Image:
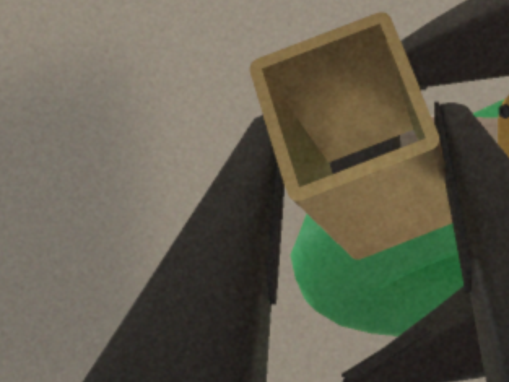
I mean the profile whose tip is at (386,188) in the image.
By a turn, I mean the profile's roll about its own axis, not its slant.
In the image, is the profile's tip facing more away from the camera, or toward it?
Away
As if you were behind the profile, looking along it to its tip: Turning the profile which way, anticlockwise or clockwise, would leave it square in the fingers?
Clockwise
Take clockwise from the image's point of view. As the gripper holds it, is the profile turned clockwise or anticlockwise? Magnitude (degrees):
16 degrees anticlockwise
